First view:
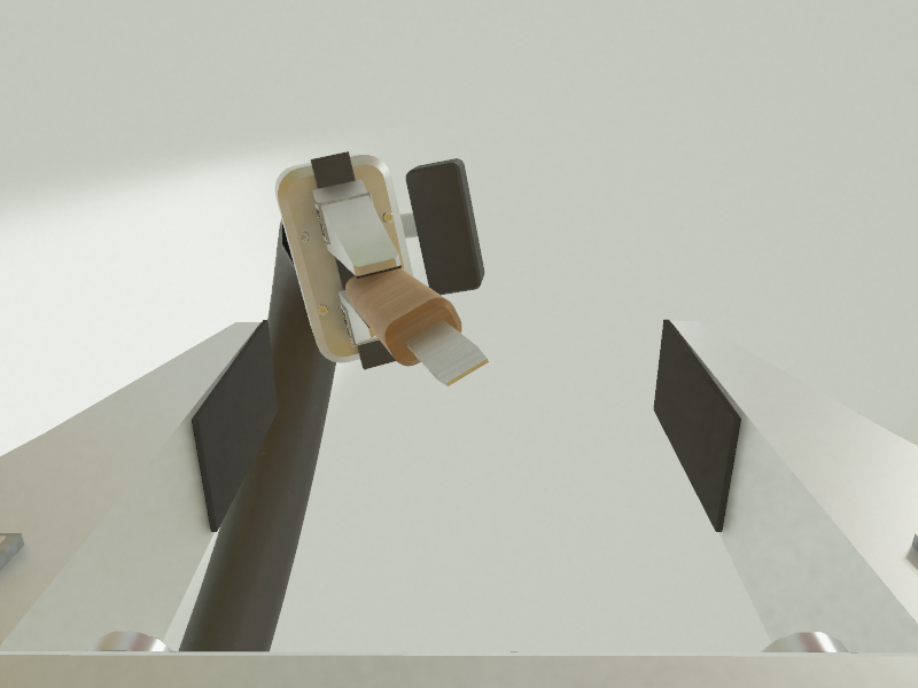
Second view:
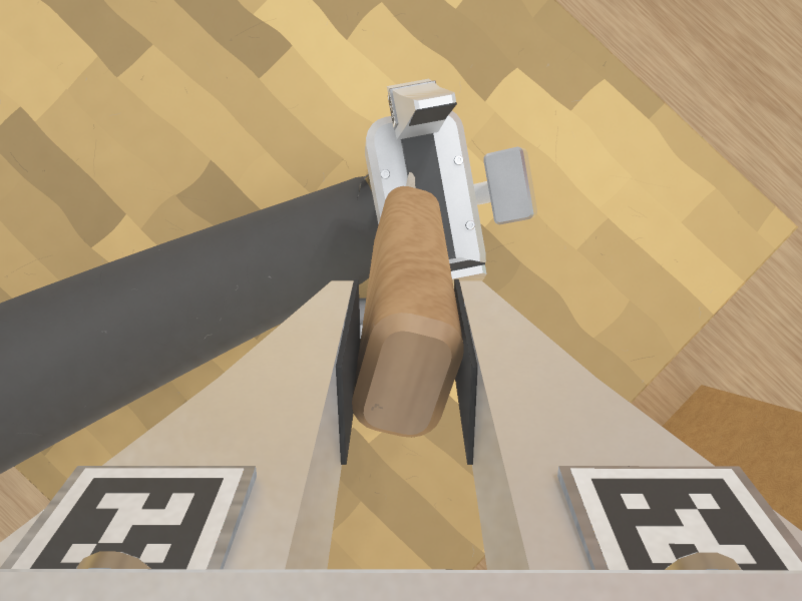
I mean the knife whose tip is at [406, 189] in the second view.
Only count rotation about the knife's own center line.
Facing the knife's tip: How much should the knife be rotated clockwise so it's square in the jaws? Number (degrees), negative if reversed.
15
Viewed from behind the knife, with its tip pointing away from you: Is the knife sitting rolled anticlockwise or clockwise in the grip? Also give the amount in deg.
Clockwise, 15°
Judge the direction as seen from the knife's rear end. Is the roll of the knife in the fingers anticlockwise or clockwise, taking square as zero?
Clockwise
